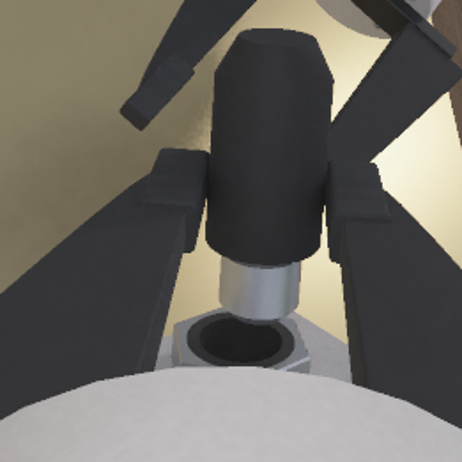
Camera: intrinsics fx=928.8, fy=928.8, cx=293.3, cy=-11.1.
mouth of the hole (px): (240, 339)
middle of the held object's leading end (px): (258, 309)
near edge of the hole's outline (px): (238, 362)
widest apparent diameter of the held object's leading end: 56 px
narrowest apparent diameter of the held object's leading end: 28 px
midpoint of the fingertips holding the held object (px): (267, 176)
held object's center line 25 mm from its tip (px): (267, 180)
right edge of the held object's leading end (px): (286, 311)
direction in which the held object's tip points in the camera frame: [-0.07, 0.98, 0.17]
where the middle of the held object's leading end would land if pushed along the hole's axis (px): (255, 342)
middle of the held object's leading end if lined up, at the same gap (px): (243, 306)
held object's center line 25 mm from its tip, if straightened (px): (268, 180)
